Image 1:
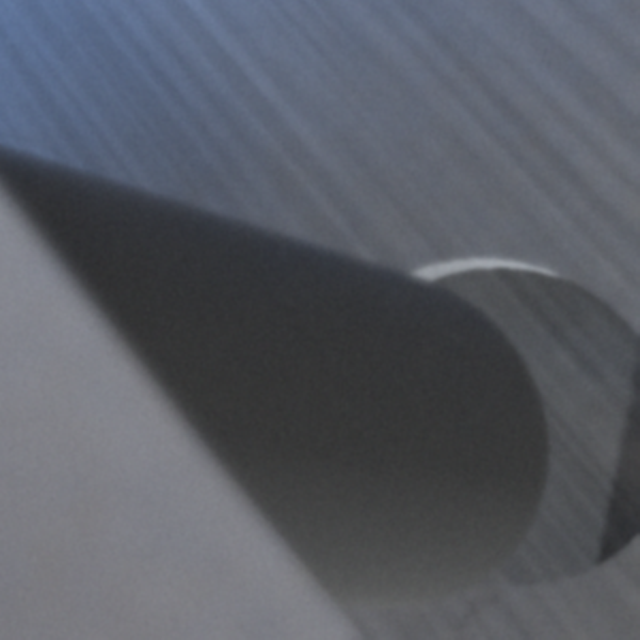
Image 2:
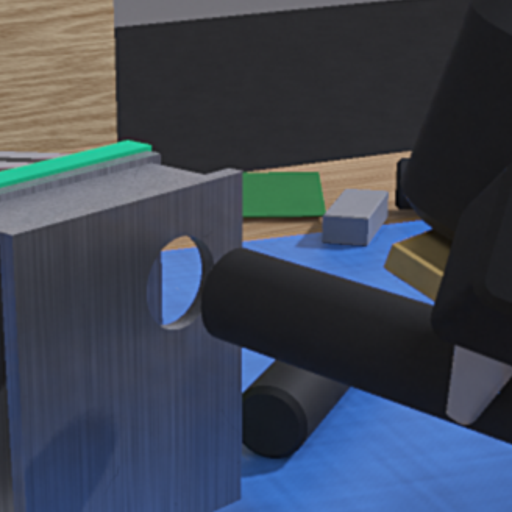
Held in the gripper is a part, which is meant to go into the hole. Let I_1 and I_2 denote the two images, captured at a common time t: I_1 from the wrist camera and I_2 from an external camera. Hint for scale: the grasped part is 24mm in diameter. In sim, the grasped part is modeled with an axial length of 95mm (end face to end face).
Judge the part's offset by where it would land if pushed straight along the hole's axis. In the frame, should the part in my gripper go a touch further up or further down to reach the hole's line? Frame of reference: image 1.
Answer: up
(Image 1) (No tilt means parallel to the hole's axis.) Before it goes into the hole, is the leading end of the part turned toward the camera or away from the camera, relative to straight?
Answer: toward
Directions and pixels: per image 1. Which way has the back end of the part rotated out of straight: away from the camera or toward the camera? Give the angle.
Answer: Away from the camera, 5°
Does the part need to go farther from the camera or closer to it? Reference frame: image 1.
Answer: Closer to the camera, by 3.8 mm.
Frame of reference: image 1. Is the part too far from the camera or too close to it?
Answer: Too far from the camera, by 3.8 mm.
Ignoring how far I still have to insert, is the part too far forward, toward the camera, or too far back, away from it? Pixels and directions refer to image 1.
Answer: It's too far back.
